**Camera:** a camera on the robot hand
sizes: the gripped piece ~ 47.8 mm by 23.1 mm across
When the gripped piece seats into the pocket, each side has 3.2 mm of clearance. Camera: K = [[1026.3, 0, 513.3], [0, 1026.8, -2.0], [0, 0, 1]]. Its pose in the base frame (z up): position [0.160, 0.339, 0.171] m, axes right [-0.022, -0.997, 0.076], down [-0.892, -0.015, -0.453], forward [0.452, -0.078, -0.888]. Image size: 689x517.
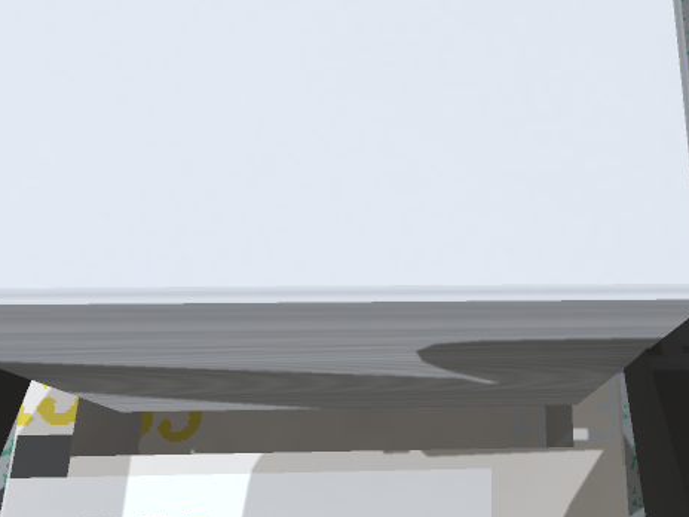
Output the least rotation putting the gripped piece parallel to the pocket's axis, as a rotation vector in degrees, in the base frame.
[0, 0, 0]

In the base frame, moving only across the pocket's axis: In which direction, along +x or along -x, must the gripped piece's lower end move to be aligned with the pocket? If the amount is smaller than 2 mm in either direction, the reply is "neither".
neither

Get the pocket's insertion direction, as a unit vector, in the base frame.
[0.00, 0.00, -1.00]

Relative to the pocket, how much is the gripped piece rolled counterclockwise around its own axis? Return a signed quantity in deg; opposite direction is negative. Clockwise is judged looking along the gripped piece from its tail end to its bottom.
0

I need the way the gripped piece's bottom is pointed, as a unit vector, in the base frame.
[0.00, 0.00, -1.00]

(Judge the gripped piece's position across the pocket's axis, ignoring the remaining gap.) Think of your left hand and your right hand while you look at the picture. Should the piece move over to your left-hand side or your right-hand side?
It should move over to the left-hand side.

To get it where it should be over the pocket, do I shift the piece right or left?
left

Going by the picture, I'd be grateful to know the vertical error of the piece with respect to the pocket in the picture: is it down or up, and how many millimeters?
Up, 1 mm

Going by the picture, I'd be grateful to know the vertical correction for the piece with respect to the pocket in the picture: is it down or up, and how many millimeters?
Down, 1 mm
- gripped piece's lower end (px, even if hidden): (358, 298)
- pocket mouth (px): (334, 312)
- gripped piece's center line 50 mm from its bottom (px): (315, 156)
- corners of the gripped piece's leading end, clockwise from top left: (158, 202), (560, 202), (568, 398), (131, 405)
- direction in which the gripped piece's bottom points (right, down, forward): [-0.08, 0.45, 0.89]

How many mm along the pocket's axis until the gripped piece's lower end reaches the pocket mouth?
Unclear from nearly end-on: about 0 to 8 mm. A side view would settle it.
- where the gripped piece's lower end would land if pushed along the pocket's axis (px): (360, 305)
